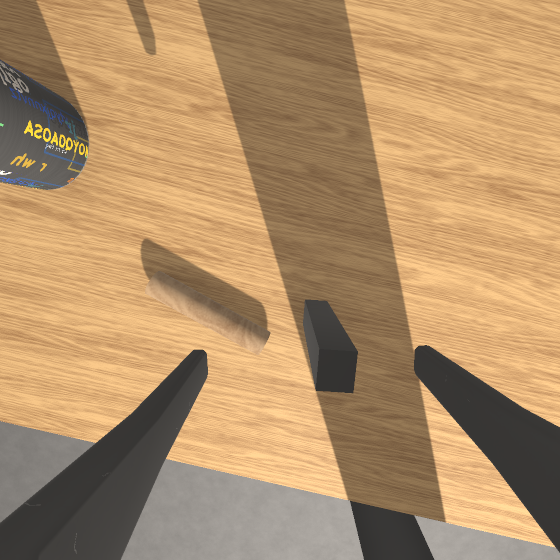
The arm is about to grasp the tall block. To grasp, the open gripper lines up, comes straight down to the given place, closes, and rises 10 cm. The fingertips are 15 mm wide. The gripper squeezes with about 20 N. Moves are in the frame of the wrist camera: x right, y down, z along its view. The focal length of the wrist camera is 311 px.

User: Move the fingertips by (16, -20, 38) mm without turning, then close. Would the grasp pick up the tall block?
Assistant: No
